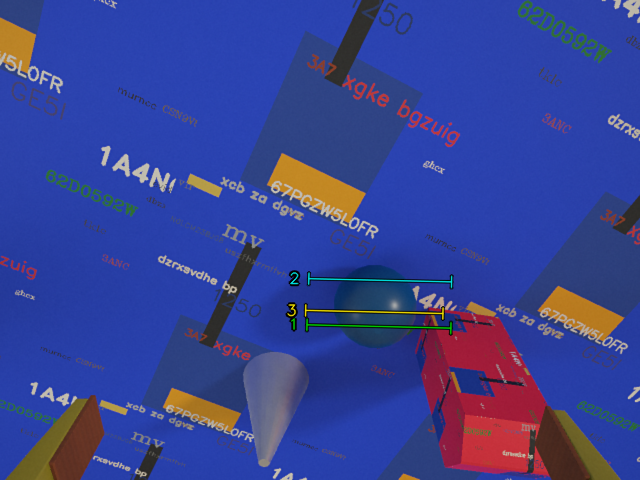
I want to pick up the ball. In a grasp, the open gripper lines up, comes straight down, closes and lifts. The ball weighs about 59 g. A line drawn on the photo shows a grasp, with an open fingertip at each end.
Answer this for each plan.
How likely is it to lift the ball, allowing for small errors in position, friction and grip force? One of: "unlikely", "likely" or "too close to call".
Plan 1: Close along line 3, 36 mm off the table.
likely
